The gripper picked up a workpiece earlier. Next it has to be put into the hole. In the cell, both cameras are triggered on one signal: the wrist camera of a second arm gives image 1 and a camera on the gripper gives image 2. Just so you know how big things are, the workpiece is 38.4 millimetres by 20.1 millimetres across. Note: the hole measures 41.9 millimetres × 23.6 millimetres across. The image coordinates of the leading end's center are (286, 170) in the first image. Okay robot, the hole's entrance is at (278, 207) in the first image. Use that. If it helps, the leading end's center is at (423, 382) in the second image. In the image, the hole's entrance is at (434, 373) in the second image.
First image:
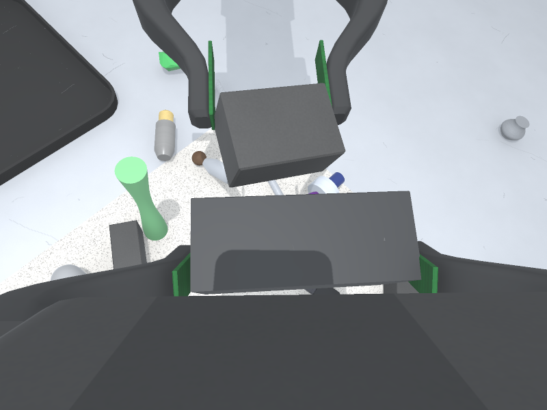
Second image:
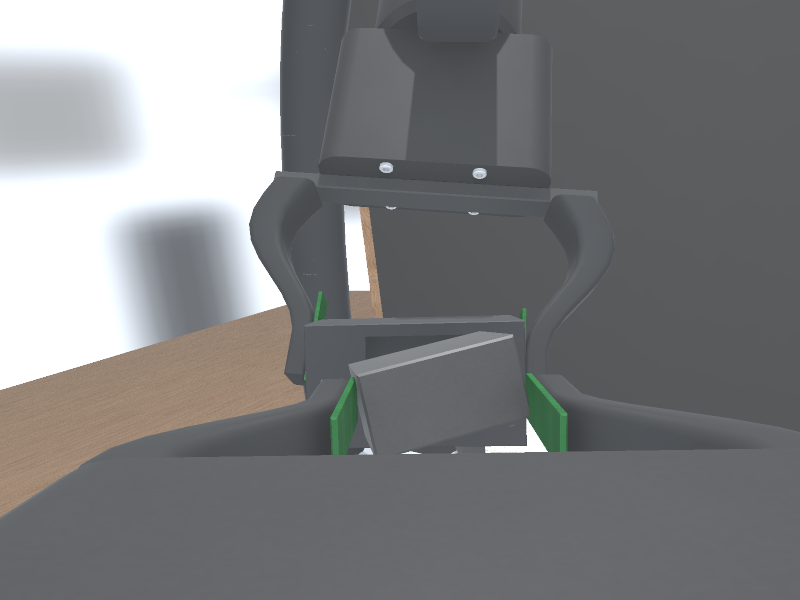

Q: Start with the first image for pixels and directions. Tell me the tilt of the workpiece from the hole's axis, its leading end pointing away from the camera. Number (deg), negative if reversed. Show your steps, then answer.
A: Leading end at (286, 170)
20 mm back along its center line: (272, 119)
If it were straight, that would be at (282, 119)
The difference has a component of 2.0 px toward the camera
At about 1.29 px/mm, that's 2.0 / 1.29 = 1.6 mm
Its back end leans asin(1.6 / 20) = 5° that way, so its leading end points away from the camera
So: +5
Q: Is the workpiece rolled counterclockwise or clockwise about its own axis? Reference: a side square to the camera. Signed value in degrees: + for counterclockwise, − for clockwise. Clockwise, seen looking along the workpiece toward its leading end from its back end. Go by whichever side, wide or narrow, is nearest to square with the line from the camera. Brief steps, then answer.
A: Across its leading end, its midline runs from (235, 179) to (332, 163)
Square to the camera, that would run from (236, 185) to (337, 156)
So it's rolled about 22° counterclockwise
So: +22
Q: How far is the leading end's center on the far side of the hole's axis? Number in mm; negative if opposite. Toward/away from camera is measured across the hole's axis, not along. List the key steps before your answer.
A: Leading end at (286, 170), hole at (278, 207)
Gap along the axis ≈ 13.2 mm
Pushed straight in, it lands at (288, 207)
Its miss has a component of 0.3 px away from the camera
Scale that way ≈ 0.7 px/mm
Offset = 0.3 / 0.7 = 0.4 mm
So: +0.4
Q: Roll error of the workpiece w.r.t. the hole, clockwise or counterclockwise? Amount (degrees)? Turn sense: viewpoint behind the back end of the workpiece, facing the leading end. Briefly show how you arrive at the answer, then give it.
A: Across its leading end, its midline runs from (235, 179) to (332, 163)
Matched to the hole, that would run from (234, 182) to (335, 159)
So it's rolled about 12° counterclockwise
So: counterclockwise, 12 deg
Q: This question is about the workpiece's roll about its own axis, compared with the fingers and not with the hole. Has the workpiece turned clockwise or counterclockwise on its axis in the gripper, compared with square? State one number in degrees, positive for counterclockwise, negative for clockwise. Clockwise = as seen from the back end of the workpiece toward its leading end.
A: +12
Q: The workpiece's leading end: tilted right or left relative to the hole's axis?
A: right
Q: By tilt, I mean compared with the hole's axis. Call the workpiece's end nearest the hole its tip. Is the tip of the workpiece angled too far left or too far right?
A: Too far right
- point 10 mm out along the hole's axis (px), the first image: (276, 179)
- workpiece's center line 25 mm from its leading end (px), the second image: (444, 395)
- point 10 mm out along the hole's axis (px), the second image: (435, 379)
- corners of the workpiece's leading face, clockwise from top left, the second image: (350, 365), (477, 333), (492, 397), (366, 432)
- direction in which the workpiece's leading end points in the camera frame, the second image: [-0.16, 0.03, 0.99]
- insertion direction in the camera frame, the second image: [0.04, -0.03, 1.00]
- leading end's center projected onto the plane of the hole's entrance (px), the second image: (423, 374)
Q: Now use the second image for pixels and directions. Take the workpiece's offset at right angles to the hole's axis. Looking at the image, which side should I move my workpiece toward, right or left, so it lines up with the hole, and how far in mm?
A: Right, 3.6 mm
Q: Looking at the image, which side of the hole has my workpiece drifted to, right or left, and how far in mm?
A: Left, 3.6 mm
